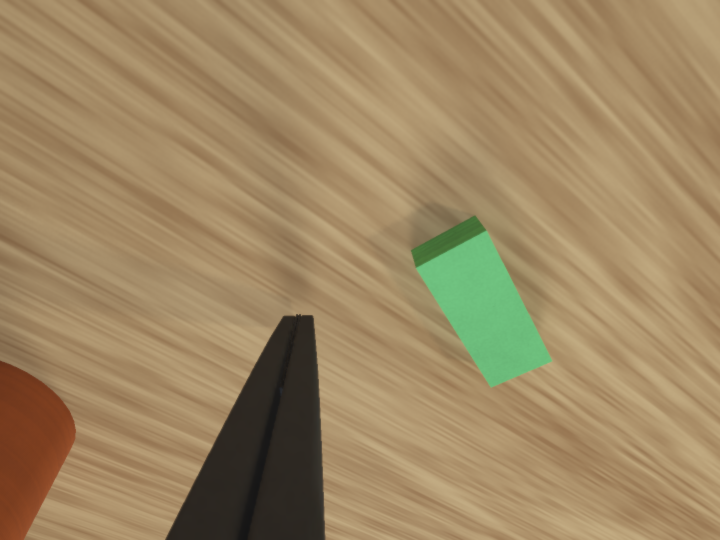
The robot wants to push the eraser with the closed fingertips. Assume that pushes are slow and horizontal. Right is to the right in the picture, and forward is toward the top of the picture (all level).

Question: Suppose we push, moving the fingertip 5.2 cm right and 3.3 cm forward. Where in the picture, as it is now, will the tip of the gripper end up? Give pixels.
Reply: (486, 226)

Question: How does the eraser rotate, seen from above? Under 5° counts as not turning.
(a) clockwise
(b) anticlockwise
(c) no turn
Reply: a

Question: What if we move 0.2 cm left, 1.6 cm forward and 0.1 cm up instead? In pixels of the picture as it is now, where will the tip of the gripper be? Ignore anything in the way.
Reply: (289, 282)

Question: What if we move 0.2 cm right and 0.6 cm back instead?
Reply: (307, 343)

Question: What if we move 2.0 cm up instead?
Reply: (290, 374)
